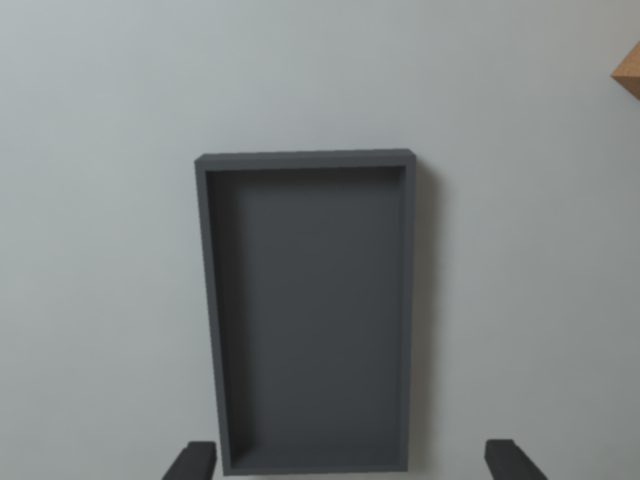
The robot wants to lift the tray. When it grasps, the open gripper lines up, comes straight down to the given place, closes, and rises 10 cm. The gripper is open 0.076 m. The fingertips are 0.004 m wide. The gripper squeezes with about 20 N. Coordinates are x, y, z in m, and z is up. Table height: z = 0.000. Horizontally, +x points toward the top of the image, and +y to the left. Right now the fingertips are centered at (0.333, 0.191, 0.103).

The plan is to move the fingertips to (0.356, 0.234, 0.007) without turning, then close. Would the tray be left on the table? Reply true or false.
false

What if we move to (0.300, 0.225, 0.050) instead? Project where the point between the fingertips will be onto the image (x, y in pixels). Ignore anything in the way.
(253, 432)
